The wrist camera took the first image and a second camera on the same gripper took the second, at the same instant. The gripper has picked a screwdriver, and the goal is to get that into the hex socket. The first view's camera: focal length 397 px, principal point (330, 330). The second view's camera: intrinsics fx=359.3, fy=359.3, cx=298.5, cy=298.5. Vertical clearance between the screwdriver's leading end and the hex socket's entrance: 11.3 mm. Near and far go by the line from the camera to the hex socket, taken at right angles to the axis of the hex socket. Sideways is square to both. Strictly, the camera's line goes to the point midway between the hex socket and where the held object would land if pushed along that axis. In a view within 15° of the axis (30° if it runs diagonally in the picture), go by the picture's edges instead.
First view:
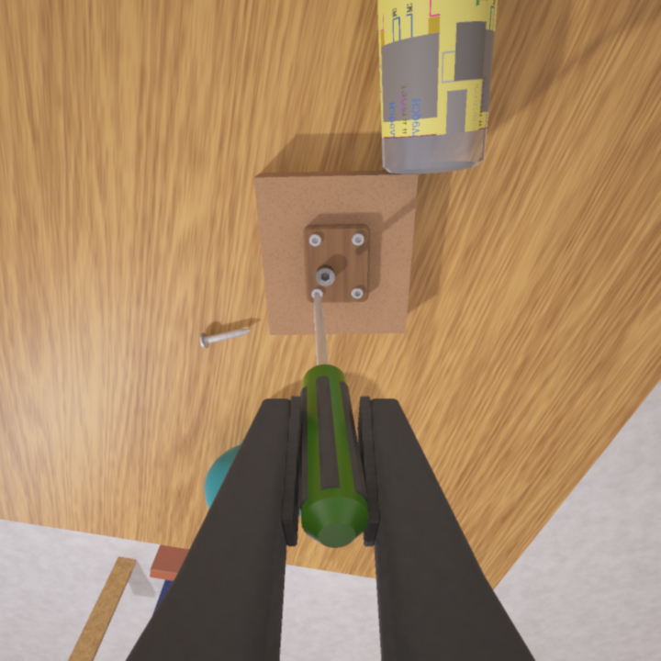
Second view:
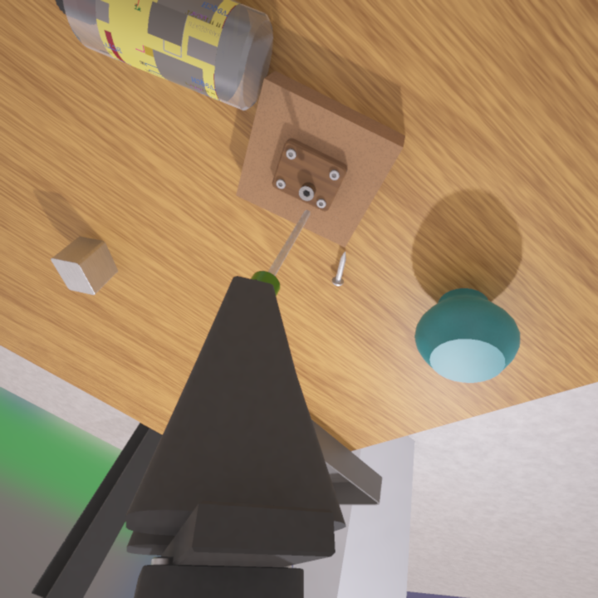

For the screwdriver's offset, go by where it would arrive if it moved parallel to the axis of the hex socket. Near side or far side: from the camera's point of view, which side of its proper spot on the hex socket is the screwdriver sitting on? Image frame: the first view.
Far side
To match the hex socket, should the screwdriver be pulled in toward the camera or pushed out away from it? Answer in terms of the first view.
Pulled in
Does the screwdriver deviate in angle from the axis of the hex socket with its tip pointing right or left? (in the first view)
left
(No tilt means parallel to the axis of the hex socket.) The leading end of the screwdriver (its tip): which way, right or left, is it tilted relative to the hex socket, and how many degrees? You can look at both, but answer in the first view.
Left, 3°
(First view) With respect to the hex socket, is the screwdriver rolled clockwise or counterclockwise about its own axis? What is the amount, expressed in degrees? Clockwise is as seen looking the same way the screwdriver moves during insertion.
Can't tell exactly from this view: somewhere between 11° clockwise and 20° counterclockwise. A closer look or another angle would help.
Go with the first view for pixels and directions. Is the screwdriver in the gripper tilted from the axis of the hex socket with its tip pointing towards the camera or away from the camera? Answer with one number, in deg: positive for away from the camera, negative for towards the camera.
2
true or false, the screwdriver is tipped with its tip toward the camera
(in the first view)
false
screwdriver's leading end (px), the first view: (317, 297)
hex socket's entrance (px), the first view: (325, 277)
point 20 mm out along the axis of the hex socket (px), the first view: (324, 294)
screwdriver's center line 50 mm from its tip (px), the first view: (322, 355)
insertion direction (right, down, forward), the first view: [0.00, -0.47, 0.88]
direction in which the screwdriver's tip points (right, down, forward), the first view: [-0.06, -0.44, 0.89]
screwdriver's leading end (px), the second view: (307, 212)
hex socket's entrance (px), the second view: (306, 193)
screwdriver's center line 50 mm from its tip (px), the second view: (278, 262)
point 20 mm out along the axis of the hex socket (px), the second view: (296, 211)
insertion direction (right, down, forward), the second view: [0.27, -0.67, 0.69]
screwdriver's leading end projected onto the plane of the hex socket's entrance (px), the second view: (312, 202)
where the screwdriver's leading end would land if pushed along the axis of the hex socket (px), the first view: (318, 288)
